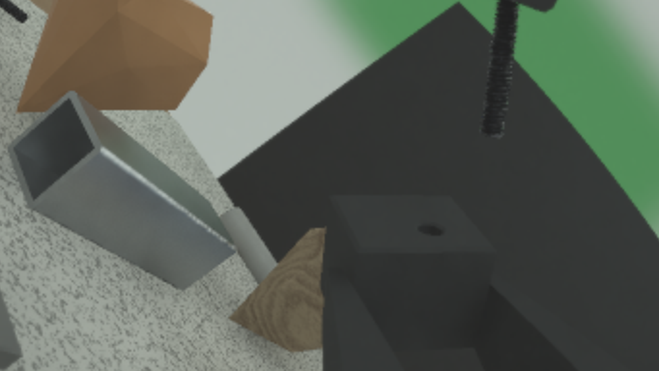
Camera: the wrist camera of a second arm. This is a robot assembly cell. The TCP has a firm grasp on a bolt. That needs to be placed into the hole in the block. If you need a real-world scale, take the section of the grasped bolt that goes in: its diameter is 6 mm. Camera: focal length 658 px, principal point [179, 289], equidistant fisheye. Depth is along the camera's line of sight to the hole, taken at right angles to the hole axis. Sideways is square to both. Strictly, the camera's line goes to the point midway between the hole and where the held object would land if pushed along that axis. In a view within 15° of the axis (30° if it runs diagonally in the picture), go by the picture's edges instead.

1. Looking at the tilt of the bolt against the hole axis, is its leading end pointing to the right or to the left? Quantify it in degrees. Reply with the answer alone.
0 degrees
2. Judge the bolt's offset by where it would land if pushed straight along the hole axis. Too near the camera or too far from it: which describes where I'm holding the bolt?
Too far from it.
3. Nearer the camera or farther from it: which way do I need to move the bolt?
Nearer the camera.
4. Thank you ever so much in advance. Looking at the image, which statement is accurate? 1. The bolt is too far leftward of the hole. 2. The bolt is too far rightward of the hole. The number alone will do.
2
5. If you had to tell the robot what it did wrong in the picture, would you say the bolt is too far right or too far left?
I'd say it's too far right.
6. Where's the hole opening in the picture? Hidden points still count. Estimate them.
[430, 228]
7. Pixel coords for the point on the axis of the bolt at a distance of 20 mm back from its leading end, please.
[502, 49]
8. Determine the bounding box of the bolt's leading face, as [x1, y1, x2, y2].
[478, 130, 502, 138]
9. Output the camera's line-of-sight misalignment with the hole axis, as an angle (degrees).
66
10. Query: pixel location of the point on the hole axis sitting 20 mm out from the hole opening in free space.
[442, 149]
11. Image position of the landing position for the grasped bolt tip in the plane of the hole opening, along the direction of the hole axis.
[473, 226]
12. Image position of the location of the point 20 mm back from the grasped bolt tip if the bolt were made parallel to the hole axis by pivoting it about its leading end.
[502, 49]
